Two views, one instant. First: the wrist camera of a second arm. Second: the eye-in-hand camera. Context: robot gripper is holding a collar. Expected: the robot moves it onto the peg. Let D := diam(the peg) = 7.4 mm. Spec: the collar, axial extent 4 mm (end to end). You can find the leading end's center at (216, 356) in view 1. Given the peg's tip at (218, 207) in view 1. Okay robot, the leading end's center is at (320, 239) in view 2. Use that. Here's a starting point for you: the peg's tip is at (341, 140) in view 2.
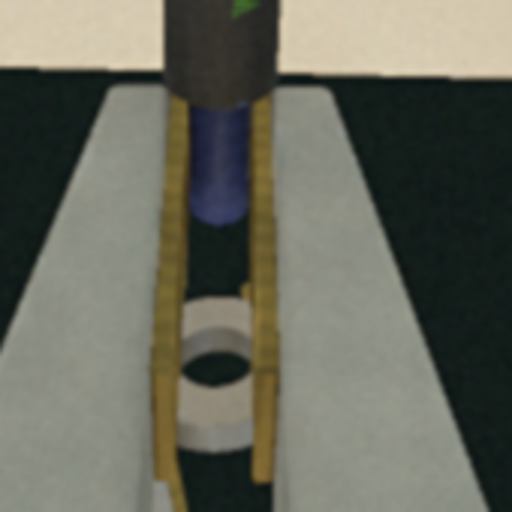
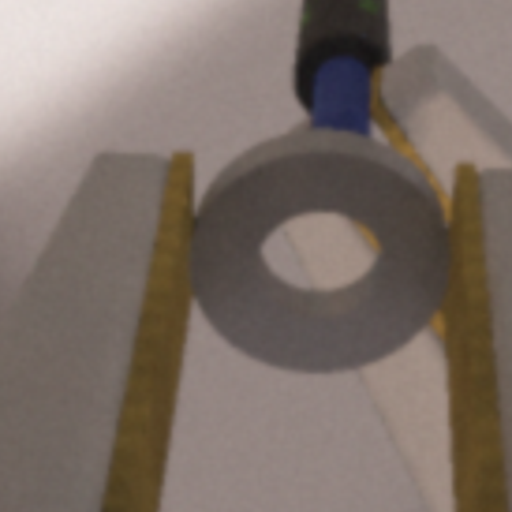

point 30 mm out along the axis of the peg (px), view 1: (216, 373)
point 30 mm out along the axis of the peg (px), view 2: (338, 262)
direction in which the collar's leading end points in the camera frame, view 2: [-0.05, -0.36, 0.93]
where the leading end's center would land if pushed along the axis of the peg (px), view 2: (327, 121)
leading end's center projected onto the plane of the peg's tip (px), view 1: (218, 191)
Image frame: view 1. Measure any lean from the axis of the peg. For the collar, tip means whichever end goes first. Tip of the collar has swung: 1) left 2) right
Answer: 1
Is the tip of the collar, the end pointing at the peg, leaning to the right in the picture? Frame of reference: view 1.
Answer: No
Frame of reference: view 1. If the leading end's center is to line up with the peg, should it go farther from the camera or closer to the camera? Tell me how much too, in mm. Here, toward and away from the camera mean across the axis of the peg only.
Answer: closer, 3.0 mm
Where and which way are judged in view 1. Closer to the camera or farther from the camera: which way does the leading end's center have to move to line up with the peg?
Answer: closer
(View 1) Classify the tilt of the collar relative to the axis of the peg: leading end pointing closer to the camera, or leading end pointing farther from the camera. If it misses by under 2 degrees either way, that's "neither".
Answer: farther
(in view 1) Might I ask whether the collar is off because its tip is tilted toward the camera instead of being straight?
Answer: No
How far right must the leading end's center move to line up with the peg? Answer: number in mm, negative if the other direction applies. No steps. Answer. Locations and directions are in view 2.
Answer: 1.8
